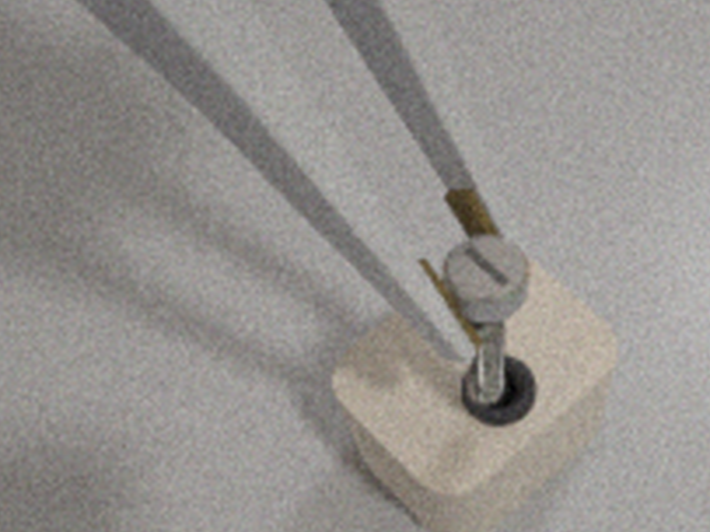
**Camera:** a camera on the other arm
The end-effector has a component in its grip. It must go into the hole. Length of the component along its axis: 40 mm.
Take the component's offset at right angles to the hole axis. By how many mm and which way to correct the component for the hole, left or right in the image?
3.1 mm right
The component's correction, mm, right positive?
3.1 mm
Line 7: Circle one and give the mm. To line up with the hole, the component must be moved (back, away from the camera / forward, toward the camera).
Back, away from the camera, 4.5 mm
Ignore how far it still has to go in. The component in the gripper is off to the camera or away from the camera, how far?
To the camera, 4.5 mm.
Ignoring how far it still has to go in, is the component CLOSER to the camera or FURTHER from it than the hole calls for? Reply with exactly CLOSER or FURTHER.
CLOSER
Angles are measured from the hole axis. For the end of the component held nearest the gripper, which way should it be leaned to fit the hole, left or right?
left
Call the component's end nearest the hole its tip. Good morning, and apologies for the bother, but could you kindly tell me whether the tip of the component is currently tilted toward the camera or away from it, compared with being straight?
Toward
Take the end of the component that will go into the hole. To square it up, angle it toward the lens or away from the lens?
Away from the lens
